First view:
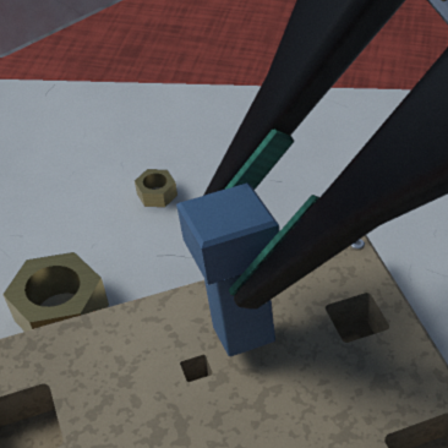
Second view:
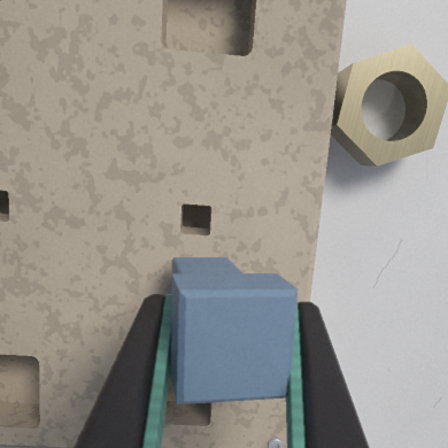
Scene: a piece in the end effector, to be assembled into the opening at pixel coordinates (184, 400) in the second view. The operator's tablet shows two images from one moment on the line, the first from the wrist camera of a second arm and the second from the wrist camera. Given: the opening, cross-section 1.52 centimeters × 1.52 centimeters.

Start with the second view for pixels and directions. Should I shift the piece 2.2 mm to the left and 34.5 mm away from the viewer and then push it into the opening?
No. Tilt the piece's back end 9 degrees to the left, pivoting on its tip. Then make that move, and guide it straight in.
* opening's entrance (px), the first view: [357, 317]
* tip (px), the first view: [243, 332]
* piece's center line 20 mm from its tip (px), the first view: [236, 279]
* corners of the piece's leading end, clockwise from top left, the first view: [211, 325], [257, 309], [276, 340], [229, 357]
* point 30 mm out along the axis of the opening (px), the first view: [364, 247]
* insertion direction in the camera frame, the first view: [-0.03, 0.62, 0.79]
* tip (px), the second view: [200, 285]
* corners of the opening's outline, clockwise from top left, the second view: [158, 373], [214, 376], [210, 426], [155, 423]
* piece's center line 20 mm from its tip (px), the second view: [214, 309]
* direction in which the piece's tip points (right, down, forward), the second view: [-0.20, -0.23, 0.95]
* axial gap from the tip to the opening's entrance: 6.5 mm
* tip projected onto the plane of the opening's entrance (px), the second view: [200, 278]
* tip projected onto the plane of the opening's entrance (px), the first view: [244, 346]
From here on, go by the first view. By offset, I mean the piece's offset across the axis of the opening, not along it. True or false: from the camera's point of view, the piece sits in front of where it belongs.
True
